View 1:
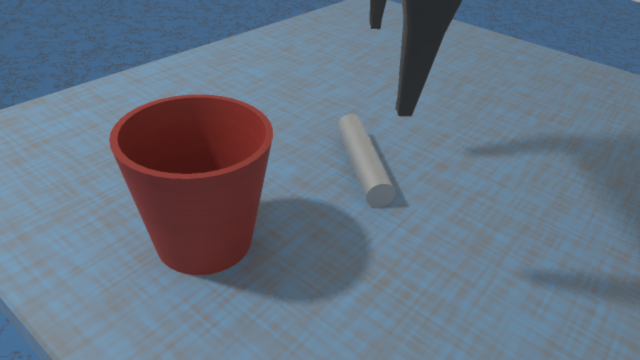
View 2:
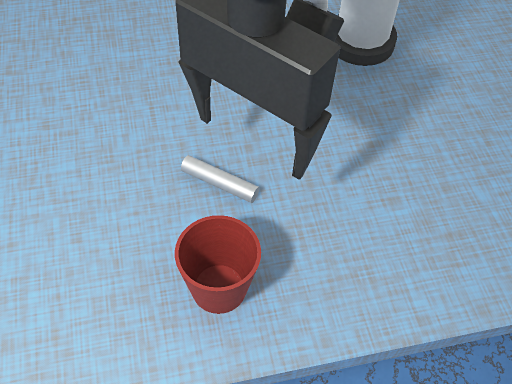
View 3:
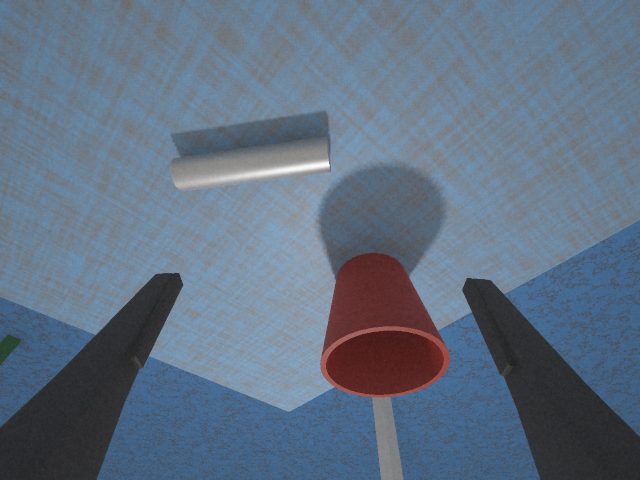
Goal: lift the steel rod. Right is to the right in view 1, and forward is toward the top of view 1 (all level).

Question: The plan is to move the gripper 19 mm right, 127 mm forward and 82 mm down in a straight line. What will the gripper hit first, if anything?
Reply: Nothing
